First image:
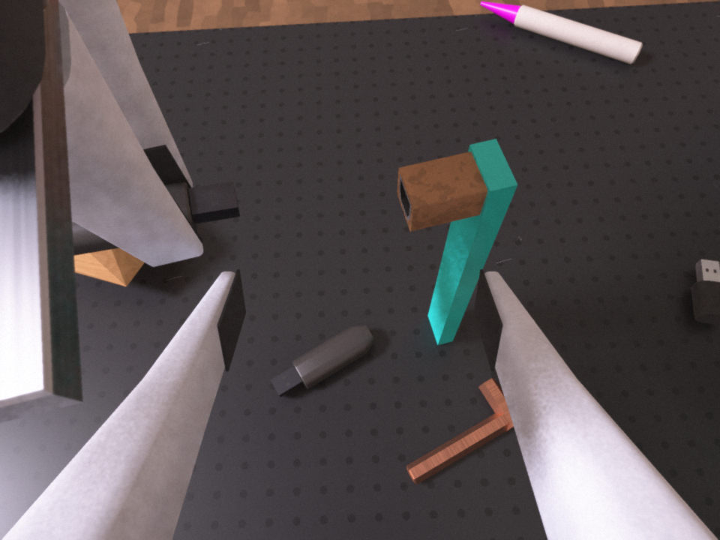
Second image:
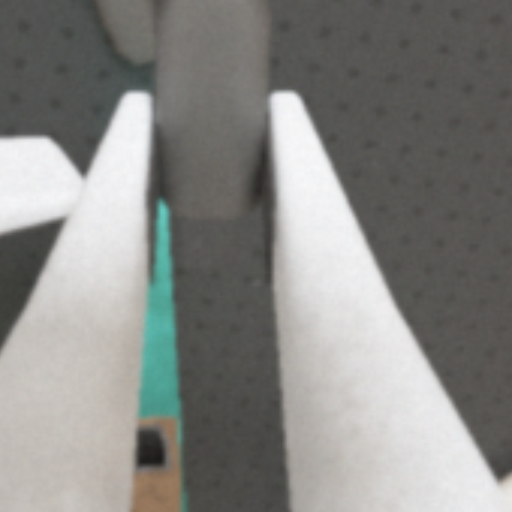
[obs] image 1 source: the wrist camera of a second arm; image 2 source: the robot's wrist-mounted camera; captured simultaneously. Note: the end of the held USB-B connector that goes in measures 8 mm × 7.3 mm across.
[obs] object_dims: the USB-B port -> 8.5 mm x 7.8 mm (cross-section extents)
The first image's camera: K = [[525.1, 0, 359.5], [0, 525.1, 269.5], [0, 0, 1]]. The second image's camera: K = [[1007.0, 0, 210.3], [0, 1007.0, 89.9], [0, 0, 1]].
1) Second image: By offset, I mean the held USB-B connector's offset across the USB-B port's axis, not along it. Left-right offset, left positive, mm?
-12.1 mm

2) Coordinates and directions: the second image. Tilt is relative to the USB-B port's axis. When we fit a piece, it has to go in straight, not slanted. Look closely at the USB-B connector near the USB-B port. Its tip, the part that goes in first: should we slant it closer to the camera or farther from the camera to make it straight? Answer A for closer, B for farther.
A

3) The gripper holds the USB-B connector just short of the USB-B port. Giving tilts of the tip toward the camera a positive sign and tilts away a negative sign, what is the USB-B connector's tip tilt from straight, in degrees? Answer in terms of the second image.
-6.6°

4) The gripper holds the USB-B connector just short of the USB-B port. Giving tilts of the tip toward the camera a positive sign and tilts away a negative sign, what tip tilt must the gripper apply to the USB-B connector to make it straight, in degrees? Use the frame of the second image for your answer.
+6.6°

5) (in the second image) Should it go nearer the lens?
Yes
